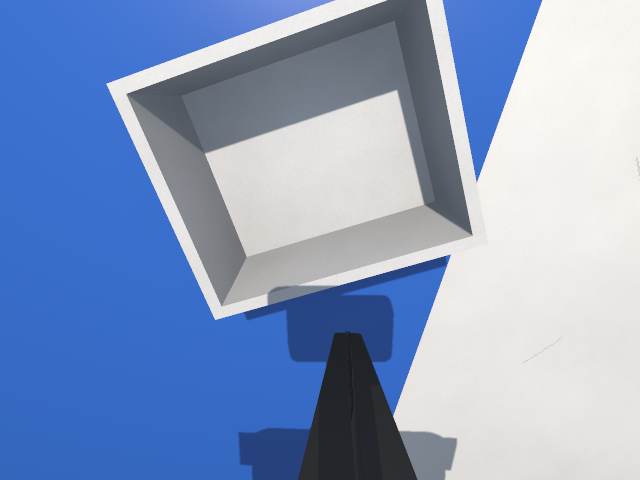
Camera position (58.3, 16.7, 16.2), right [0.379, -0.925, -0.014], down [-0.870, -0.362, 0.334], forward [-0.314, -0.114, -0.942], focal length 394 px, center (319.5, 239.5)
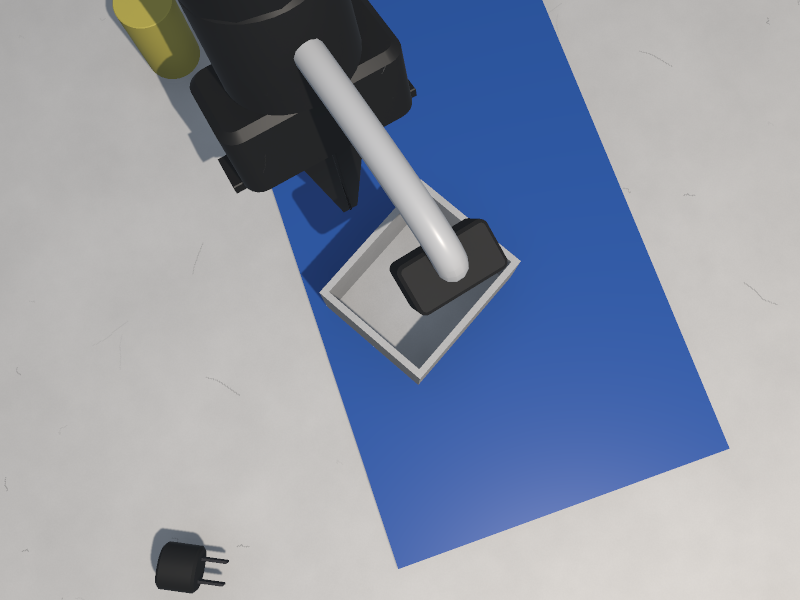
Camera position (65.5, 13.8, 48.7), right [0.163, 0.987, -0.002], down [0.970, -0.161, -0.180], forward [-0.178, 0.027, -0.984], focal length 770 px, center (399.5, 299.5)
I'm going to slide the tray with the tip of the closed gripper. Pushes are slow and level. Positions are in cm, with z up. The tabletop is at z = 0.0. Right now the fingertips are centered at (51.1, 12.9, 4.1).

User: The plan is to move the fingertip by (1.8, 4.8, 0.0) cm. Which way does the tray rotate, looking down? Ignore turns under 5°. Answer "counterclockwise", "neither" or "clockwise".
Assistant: clockwise

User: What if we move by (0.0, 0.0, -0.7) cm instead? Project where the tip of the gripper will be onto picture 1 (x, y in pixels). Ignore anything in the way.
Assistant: (346, 328)
